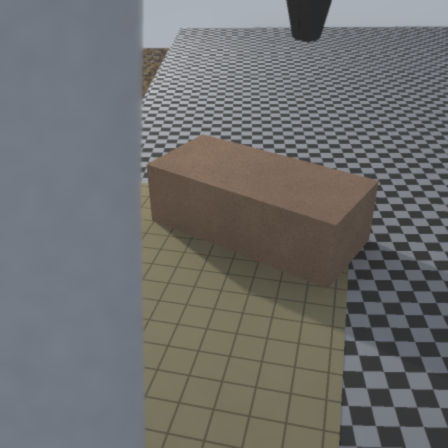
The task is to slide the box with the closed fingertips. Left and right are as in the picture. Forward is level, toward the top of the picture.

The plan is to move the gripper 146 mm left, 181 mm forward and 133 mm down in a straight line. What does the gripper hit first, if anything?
Nothing
